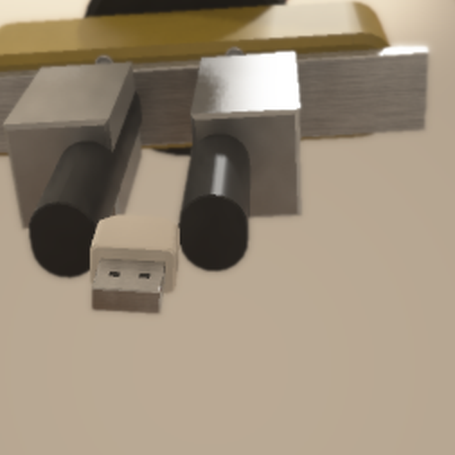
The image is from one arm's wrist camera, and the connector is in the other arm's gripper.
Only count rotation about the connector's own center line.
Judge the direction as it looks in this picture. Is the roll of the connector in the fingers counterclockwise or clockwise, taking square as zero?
Clockwise

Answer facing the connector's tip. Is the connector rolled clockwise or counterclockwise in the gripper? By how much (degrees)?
Clockwise, 7 deg

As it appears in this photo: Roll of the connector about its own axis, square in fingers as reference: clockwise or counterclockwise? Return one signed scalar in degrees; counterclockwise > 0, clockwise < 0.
-7

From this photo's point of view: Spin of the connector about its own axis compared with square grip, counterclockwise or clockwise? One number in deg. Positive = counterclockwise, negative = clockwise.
-7
